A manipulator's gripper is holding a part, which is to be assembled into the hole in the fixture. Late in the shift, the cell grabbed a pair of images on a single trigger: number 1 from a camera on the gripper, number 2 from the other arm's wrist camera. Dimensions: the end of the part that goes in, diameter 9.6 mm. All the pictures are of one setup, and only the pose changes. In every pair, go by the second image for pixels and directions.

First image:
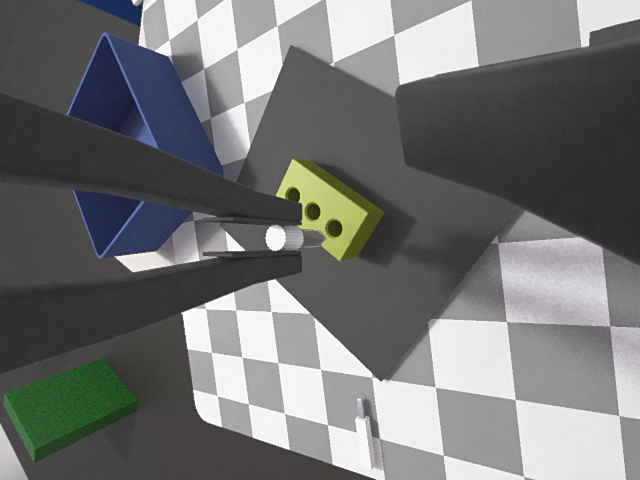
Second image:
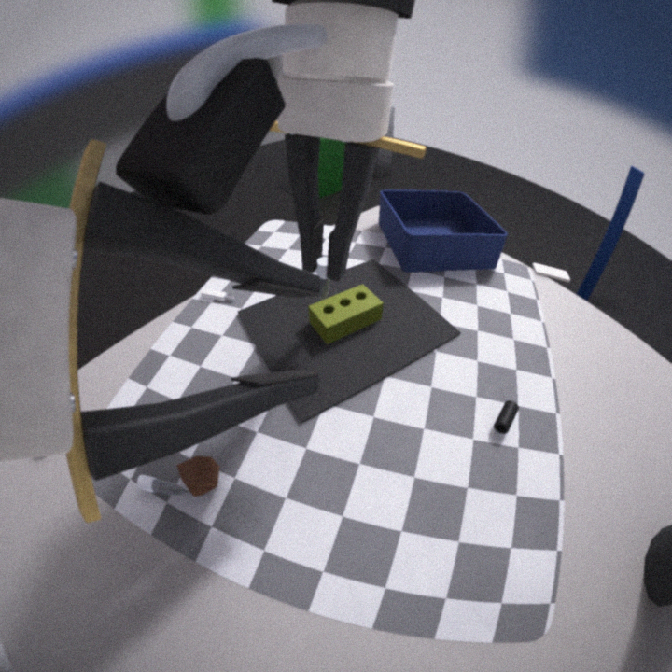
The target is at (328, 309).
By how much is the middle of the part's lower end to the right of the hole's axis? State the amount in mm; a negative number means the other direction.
-4.6
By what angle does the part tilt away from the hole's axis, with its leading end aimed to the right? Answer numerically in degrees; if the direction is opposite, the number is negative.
-5

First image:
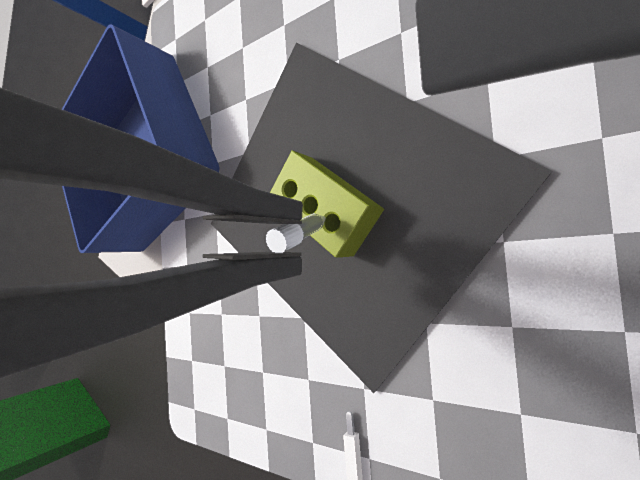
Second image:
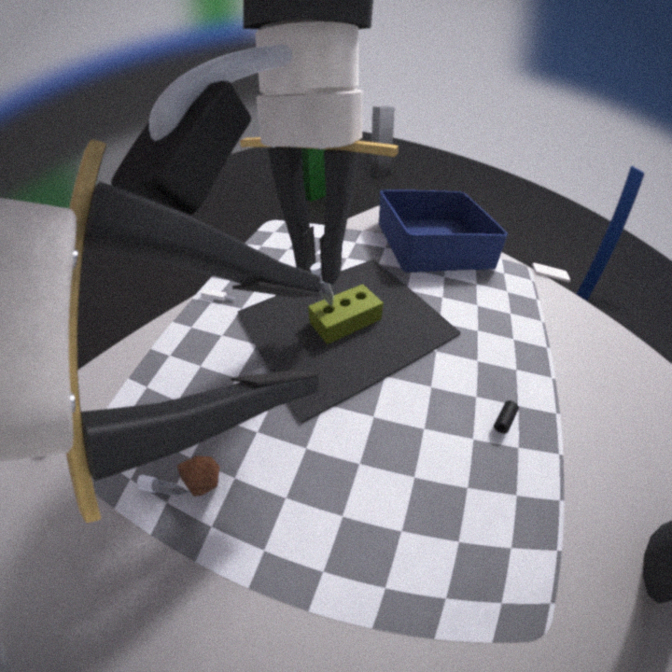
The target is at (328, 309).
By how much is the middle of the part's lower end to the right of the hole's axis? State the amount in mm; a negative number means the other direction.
3.5
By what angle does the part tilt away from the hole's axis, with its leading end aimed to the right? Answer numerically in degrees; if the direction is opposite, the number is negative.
16

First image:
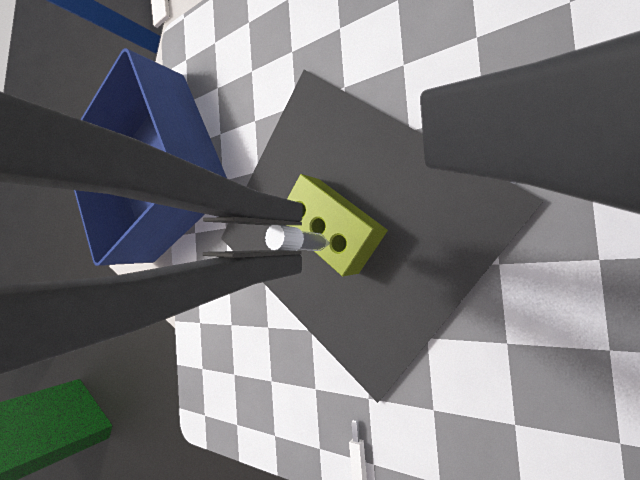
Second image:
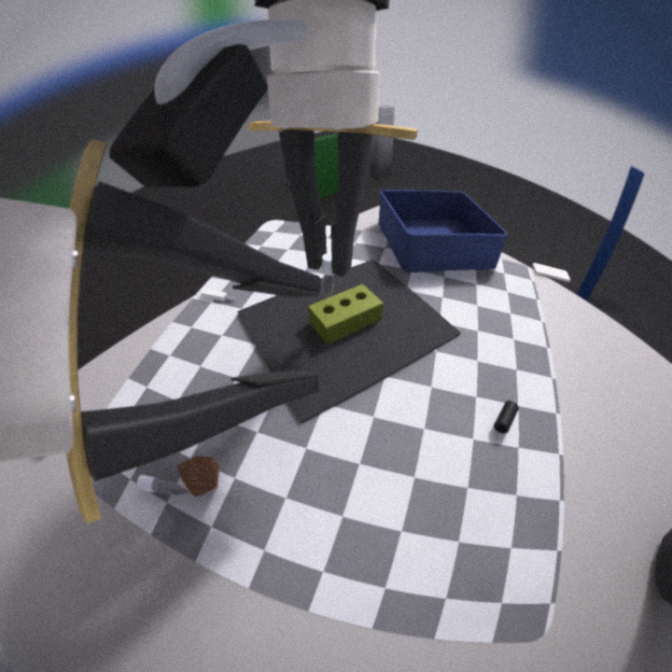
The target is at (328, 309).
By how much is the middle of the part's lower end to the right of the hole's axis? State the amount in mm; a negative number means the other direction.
-0.7
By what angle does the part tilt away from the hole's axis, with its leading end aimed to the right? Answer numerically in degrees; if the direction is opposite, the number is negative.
-5

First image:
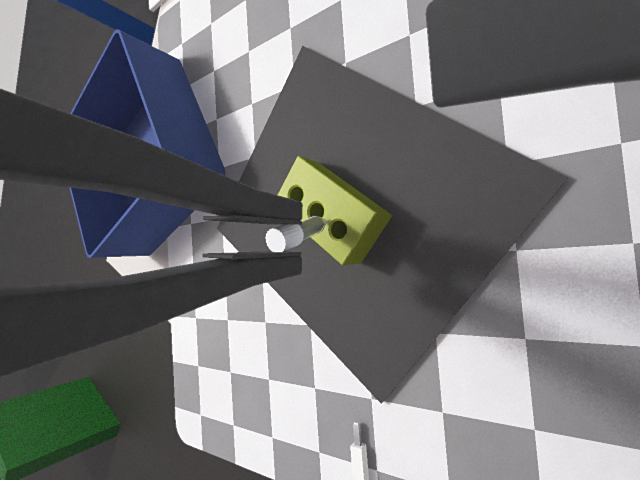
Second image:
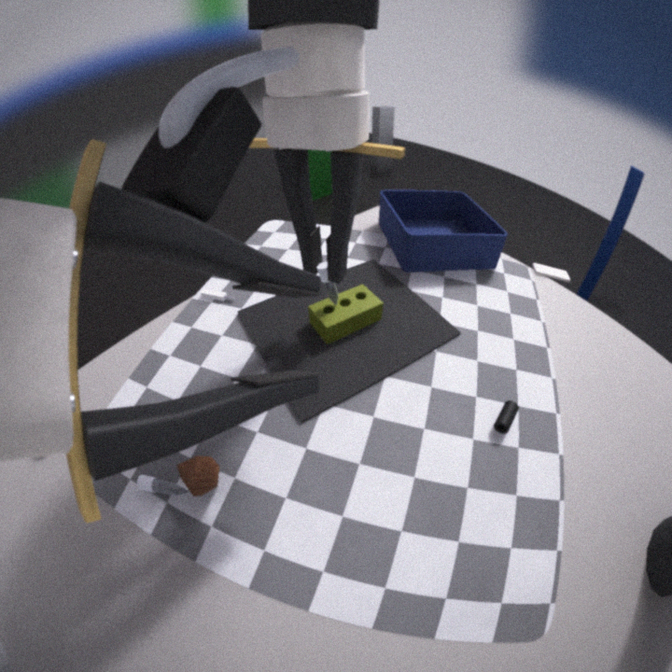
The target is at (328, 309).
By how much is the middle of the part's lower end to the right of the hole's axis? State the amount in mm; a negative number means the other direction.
7.5
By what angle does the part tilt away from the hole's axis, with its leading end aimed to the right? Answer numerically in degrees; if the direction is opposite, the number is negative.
14
